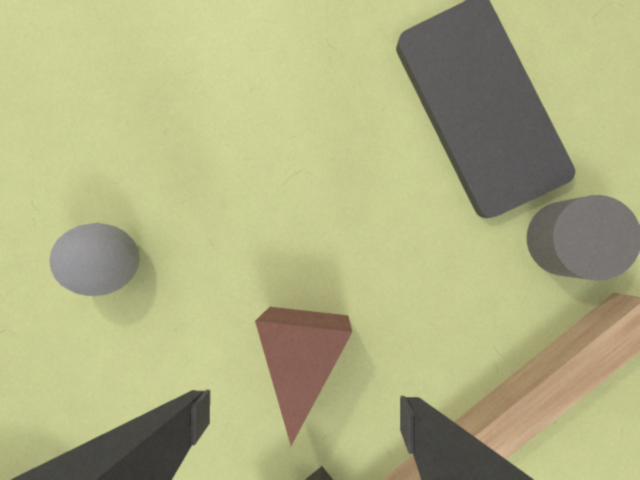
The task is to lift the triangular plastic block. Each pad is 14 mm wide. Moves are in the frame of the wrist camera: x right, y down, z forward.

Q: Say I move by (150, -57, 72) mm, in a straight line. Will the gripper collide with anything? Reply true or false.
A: true
